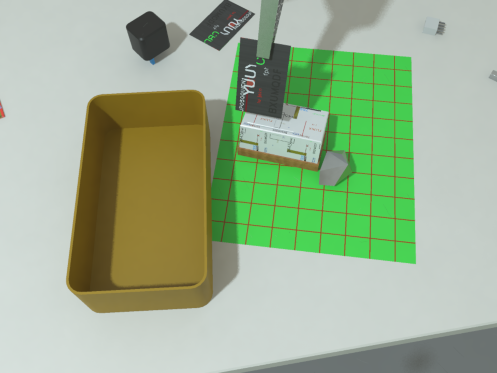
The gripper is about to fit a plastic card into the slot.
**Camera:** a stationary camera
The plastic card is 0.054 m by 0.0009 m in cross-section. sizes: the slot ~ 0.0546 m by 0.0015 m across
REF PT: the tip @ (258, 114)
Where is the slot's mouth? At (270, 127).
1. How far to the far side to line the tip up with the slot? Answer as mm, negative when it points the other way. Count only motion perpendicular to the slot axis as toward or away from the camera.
-1.5
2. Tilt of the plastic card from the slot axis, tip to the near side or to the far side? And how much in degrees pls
11° to the near side
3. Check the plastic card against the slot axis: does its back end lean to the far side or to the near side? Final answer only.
far side
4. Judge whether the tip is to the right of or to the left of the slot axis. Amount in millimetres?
15.0 mm left
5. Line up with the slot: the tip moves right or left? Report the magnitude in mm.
15.0 mm right
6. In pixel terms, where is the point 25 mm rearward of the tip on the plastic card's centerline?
(260, 94)
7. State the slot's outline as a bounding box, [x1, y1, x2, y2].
[247, 122, 292, 132]
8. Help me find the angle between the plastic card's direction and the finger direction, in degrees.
11
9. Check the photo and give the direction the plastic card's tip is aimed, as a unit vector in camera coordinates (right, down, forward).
[-0.08, 0.79, 0.61]
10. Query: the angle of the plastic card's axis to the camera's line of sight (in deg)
61
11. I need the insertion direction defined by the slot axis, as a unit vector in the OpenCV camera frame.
[-0.04, 0.66, 0.75]
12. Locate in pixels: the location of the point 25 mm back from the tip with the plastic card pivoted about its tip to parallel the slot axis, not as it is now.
(259, 96)
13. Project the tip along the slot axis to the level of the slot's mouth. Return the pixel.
(257, 125)
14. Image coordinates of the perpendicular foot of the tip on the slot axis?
(271, 116)
